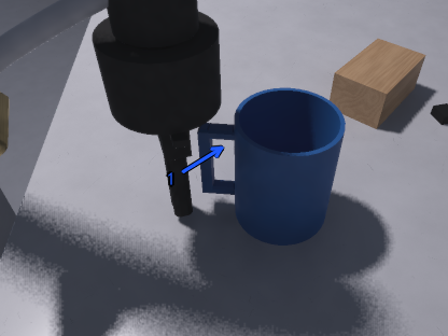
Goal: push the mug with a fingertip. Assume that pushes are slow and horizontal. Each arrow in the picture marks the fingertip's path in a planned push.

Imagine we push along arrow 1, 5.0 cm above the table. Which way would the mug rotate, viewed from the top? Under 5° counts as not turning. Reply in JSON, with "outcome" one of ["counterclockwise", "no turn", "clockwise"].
{"outcome": "clockwise"}
